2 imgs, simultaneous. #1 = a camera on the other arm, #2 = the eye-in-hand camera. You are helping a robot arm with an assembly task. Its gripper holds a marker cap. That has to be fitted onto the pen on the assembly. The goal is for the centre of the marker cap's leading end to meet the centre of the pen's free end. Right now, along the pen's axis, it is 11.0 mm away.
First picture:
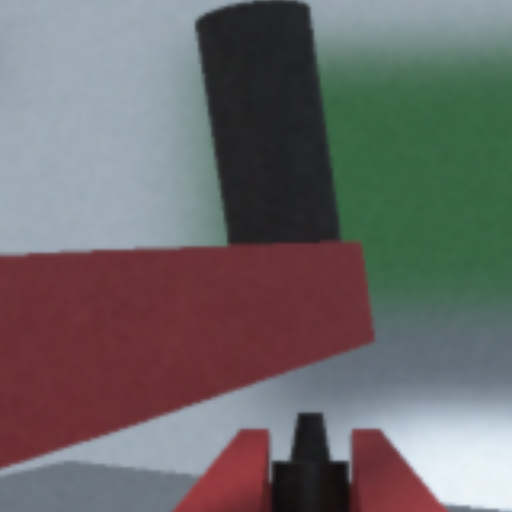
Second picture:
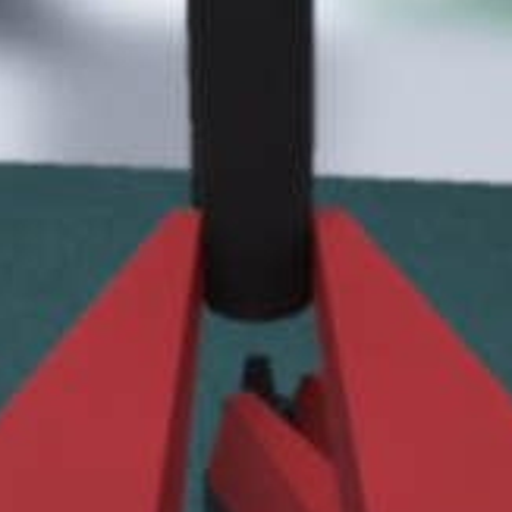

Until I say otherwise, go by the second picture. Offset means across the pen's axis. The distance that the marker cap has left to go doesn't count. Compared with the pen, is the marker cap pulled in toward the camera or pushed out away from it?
Pulled in
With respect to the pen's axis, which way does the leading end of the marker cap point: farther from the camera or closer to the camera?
farther
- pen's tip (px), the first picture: (310, 412)
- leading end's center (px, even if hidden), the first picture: (300, 345)
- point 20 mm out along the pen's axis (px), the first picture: (310, 292)
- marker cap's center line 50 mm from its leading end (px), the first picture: (254, 31)
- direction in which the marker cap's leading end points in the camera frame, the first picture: [0.14, 0.98, 0.11]
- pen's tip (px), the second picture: (257, 357)
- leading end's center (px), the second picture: (258, 298)
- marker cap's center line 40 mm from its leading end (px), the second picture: (255, 60)
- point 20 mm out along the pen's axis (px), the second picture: (255, 241)
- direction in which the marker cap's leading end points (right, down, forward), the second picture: [0.01, 0.95, 0.32]
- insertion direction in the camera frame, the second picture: [0.02, 0.99, 0.10]
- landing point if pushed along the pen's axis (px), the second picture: (259, 362)
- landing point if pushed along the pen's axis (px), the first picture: (300, 412)
